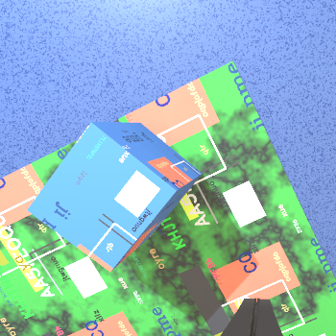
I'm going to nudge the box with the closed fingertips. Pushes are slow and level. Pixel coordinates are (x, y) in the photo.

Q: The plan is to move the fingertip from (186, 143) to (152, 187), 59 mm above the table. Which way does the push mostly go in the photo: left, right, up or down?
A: down

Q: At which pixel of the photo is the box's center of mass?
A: (126, 189)

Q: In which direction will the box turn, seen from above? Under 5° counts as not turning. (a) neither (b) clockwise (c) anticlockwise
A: b
